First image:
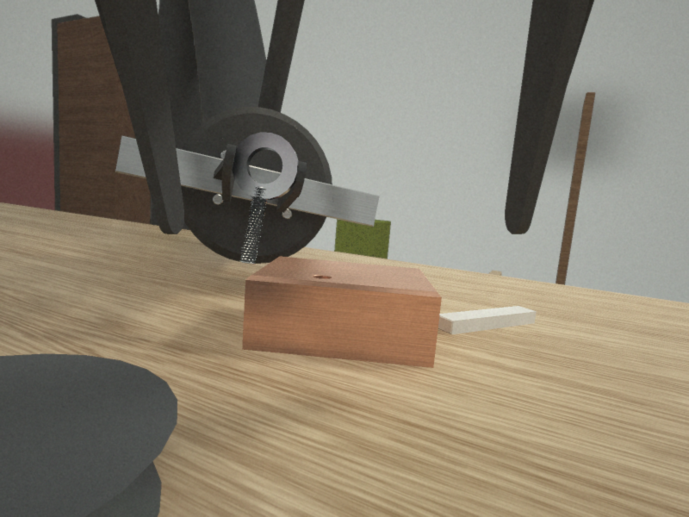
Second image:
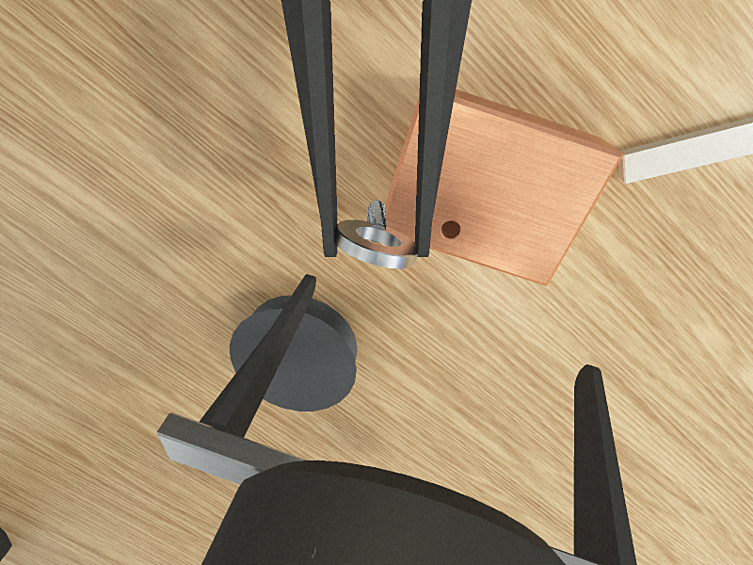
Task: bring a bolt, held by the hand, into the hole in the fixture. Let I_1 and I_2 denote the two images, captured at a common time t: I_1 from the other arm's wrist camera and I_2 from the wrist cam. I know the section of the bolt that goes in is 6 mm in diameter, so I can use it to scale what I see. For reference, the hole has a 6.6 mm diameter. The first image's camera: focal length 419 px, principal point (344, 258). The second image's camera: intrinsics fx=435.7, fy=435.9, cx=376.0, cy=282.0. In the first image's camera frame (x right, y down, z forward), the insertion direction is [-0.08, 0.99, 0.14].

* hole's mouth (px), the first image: (321, 276)
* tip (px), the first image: (247, 262)
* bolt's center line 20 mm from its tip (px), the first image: (258, 207)
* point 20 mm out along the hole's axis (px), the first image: (325, 220)
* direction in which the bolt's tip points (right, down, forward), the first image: [-0.19, 0.98, 0.03]
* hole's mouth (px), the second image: (450, 230)
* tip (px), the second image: (376, 208)
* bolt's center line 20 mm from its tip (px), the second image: (376, 226)
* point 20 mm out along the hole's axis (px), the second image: (451, 255)
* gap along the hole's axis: 2.6 mm
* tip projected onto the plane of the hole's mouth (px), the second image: (377, 205)
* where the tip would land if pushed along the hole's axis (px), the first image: (247, 270)

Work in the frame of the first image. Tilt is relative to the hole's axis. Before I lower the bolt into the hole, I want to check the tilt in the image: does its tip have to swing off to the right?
Yes

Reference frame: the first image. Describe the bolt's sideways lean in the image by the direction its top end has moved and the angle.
Right, 7°

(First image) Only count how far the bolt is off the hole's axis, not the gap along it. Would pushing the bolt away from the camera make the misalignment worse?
Yes

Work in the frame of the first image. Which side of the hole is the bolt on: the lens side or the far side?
the far side

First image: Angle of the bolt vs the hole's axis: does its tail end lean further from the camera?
yes

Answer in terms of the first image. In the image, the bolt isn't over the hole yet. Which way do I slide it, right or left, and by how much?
Right, 26.2 mm

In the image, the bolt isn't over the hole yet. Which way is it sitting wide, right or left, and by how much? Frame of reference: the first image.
Left, 26.2 mm
